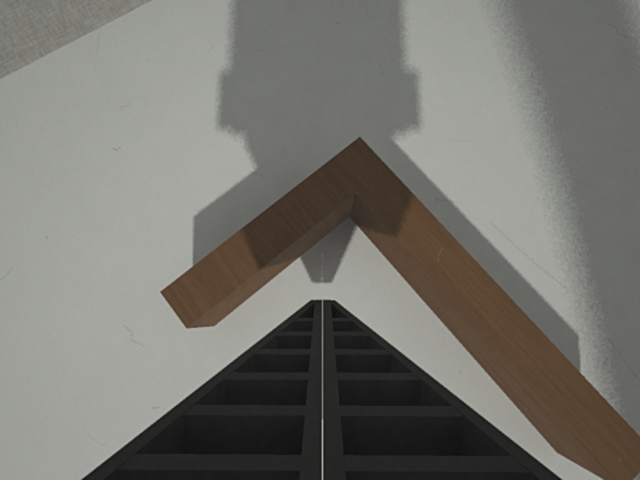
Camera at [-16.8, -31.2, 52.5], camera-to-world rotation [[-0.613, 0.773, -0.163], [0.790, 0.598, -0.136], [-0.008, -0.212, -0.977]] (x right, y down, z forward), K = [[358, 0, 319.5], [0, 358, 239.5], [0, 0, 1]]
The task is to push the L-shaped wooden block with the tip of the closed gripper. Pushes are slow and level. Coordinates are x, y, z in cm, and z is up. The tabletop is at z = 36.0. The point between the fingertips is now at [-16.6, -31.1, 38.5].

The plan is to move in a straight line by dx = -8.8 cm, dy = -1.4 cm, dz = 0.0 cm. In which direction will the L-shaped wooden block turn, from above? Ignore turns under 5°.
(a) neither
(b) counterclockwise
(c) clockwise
c

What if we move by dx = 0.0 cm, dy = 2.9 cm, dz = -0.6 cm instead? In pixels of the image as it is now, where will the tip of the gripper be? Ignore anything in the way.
[382, 368]

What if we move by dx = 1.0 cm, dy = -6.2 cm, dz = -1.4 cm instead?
[195, 251]

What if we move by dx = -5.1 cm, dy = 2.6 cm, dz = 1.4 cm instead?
[469, 251]

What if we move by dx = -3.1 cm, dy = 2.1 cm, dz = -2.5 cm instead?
[400, 295]

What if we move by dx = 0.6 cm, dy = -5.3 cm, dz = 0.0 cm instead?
[208, 248]
